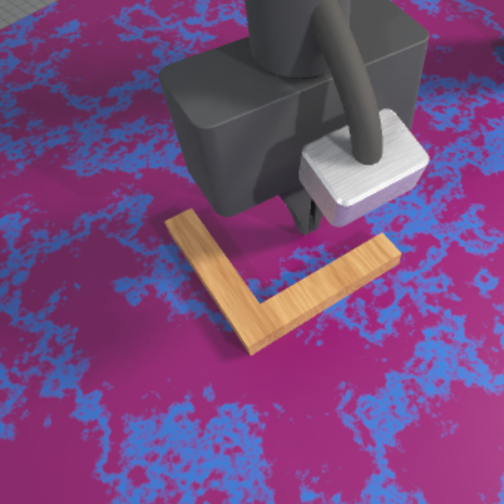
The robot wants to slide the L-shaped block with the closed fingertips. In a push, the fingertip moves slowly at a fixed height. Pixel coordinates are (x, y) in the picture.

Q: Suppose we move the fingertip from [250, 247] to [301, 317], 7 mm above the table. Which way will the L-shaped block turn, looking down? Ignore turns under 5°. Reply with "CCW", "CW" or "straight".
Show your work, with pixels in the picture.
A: In the picture, it goes mostly down.
The center of mass is at [271, 279].
The push's line passes through the center of mass.
Pushing down, through the center of mass, slides it with almost no turn.
Answer: straight
